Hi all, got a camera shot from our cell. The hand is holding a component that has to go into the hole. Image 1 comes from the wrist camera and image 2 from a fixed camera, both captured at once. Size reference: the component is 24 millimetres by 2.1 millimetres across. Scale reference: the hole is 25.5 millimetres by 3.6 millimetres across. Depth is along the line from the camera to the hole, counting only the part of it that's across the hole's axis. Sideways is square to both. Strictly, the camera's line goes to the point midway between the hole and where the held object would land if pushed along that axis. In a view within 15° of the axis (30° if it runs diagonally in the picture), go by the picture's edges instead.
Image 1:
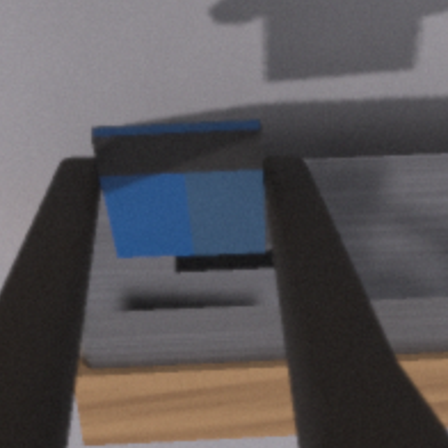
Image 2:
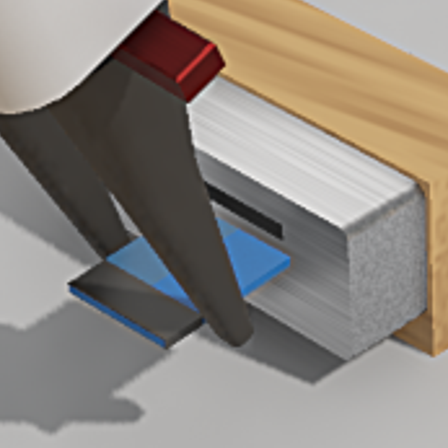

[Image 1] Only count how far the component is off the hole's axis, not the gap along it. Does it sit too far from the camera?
No.

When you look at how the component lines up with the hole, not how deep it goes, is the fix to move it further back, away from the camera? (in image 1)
Yes

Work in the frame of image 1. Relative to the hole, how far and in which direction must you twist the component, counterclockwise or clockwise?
Twist it 3° counterclockwise.

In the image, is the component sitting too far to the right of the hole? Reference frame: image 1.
No

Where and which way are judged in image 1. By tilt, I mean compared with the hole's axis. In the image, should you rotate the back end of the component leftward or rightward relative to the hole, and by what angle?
Rightward, 4°
